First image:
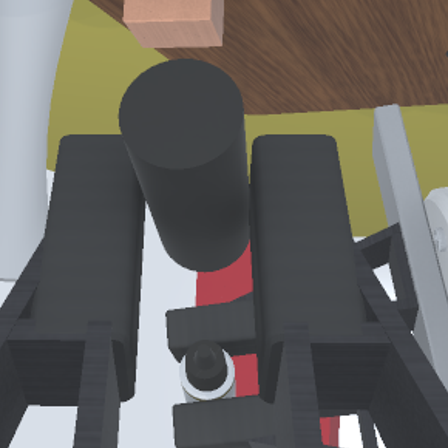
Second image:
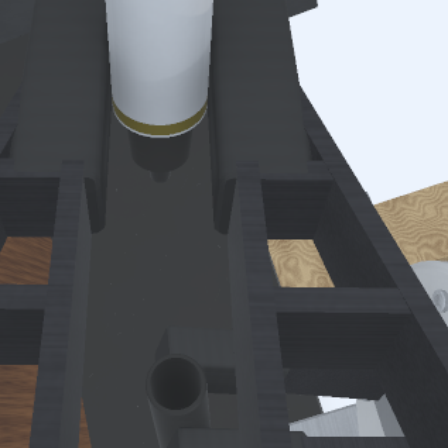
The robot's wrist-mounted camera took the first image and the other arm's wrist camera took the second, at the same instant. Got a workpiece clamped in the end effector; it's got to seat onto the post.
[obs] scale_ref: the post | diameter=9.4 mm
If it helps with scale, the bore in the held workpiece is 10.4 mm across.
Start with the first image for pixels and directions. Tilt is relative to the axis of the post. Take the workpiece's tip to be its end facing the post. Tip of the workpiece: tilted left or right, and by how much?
Right by 2.5°
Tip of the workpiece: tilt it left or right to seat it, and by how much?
Left by 2.5°
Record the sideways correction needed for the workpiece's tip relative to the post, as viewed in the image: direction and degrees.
Left, 2.5°
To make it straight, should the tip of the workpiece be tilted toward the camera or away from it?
The tip should be tilted 4.5° toward the camera.
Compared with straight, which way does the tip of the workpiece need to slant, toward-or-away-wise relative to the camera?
Toward the camera
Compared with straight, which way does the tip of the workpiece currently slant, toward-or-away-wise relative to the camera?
Away from the camera
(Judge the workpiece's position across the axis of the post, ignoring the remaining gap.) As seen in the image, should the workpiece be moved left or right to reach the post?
Left
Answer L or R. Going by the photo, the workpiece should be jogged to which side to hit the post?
L
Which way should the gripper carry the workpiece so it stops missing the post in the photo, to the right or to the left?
It should carry it to the left.
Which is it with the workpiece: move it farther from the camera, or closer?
Move it farther from the camera, 3 mm.
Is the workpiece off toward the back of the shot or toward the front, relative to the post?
Toward the front
